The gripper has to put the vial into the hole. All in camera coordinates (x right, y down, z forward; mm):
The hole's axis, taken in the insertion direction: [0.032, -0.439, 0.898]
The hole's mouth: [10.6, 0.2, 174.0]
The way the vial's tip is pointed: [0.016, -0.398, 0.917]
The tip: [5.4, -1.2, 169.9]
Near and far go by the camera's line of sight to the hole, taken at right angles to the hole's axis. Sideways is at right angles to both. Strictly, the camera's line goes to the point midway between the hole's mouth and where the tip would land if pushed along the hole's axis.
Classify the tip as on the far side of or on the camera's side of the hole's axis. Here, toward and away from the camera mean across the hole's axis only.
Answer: camera's side
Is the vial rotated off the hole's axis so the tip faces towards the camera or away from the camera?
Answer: away
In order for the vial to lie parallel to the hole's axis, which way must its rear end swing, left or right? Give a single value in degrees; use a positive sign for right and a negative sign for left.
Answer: -1
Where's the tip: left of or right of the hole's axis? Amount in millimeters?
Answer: 5.0 mm left
